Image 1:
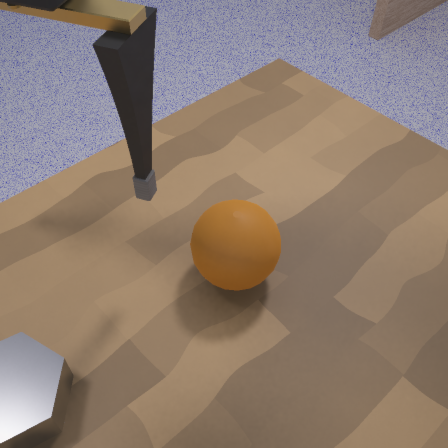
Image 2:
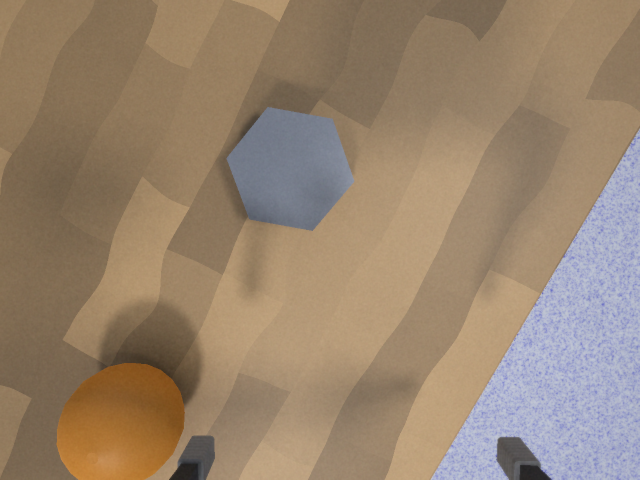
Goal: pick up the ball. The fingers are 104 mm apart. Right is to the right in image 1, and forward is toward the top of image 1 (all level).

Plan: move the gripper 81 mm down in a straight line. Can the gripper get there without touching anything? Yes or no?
No
